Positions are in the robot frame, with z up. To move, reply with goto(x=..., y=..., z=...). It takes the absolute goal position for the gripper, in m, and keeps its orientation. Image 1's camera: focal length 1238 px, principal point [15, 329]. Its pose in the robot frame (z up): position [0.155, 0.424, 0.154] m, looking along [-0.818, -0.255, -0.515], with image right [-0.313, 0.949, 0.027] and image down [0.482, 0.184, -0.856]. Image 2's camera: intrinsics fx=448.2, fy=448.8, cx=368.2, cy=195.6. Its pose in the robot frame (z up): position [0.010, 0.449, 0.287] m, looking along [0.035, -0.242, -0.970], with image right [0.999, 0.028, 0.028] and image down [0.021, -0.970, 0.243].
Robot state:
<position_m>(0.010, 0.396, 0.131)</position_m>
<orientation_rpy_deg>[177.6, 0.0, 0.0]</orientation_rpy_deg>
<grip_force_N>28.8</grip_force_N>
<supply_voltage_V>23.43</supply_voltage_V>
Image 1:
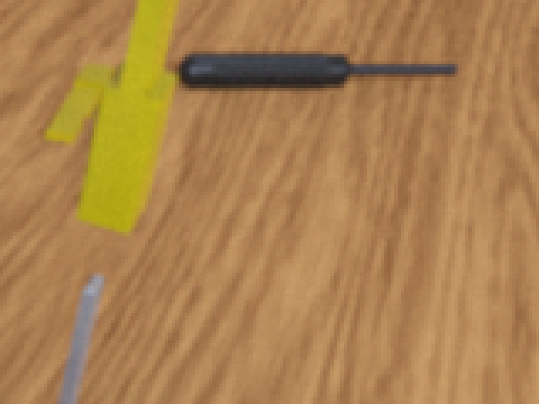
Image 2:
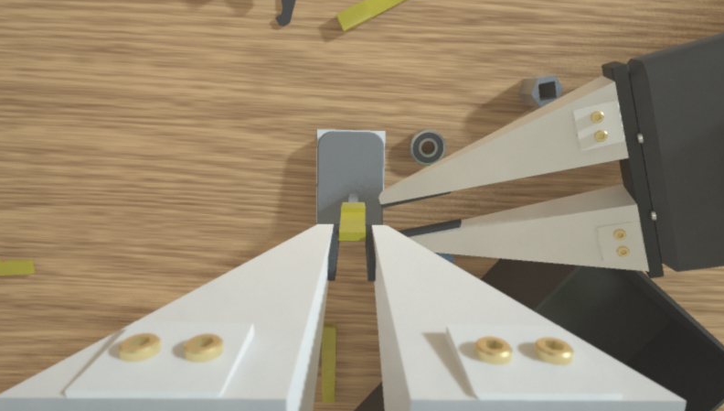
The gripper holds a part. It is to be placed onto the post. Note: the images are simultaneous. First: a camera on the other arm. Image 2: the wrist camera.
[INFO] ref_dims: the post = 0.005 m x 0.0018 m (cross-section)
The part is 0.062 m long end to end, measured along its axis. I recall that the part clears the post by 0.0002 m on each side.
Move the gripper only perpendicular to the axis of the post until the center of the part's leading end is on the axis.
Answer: goto(x=0.010, y=0.396, z=0.131)
